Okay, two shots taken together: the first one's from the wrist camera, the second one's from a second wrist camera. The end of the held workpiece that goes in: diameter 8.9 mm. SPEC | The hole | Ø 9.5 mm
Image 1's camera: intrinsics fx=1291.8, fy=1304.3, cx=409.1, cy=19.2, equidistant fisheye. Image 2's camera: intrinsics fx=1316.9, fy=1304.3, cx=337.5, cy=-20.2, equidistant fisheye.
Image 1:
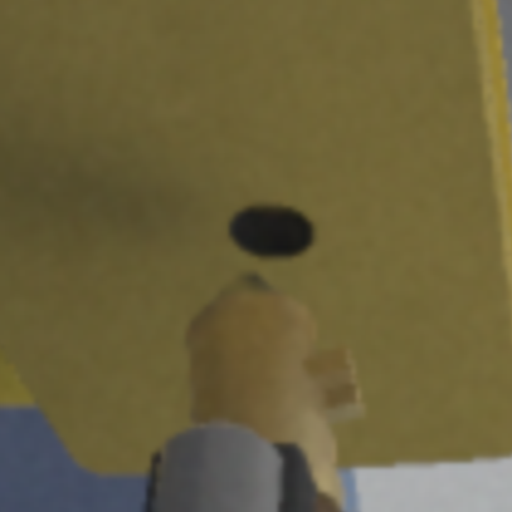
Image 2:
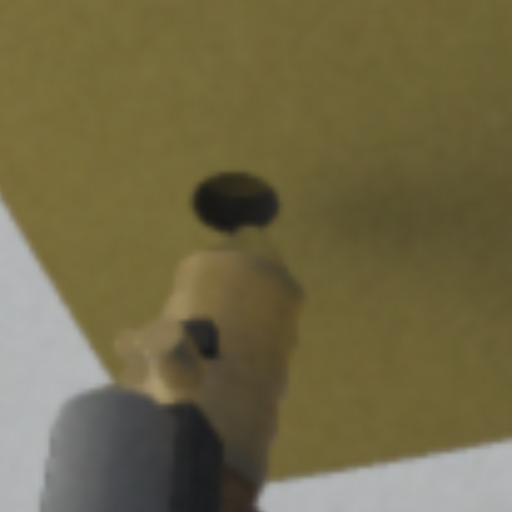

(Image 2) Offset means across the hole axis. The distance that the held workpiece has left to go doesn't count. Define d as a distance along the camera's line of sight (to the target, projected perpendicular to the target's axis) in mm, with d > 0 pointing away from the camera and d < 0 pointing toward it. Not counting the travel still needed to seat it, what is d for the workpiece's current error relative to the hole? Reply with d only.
-1
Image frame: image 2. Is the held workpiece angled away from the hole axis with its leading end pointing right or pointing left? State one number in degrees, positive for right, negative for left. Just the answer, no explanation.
+9
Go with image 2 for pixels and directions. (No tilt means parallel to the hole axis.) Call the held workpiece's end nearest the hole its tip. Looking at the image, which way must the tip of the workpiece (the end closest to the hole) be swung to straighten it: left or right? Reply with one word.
left
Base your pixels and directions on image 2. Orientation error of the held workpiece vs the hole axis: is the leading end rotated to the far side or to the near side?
Near side
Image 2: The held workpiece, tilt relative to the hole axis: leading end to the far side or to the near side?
Near side
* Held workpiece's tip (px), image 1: (245,285)
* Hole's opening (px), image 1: (272,232)
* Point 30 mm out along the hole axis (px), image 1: (249,478)
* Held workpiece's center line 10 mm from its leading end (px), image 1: (253,358)
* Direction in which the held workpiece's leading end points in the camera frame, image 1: [-0.17, -0.58, 0.79]
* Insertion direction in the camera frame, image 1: [0.01, -0.66, 0.75]
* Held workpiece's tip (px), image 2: (254,238)
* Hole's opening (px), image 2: (235,204)
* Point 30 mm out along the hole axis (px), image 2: (220,425)
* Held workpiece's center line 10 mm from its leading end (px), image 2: (233,316)
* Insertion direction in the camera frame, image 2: [-0.01, -0.54, 0.84]
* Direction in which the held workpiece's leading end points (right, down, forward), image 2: [0.15, -0.63, 0.76]
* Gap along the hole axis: 7 mm
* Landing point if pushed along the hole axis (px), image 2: (256,196)
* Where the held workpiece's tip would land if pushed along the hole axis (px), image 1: (250,236)
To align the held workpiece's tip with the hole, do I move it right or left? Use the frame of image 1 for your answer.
Right
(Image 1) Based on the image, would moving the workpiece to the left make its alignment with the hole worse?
Yes
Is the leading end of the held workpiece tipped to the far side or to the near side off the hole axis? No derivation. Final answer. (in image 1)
Far side
